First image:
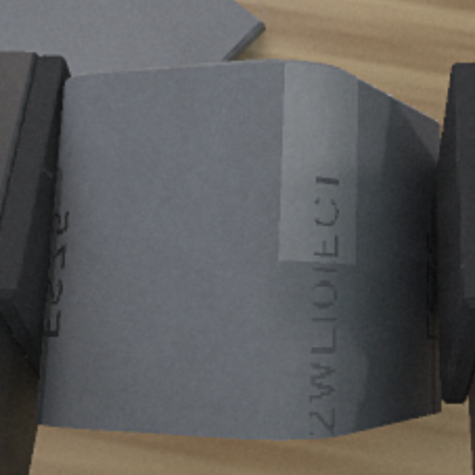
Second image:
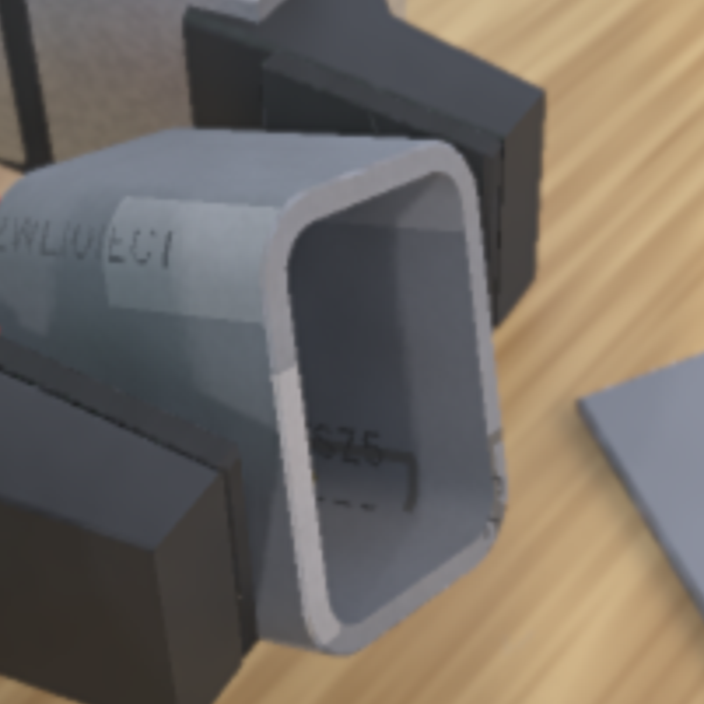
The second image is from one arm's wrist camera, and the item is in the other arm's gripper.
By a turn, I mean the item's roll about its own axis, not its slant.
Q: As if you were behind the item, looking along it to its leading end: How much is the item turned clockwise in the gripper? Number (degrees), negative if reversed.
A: -22
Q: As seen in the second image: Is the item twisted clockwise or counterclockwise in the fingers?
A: Clockwise
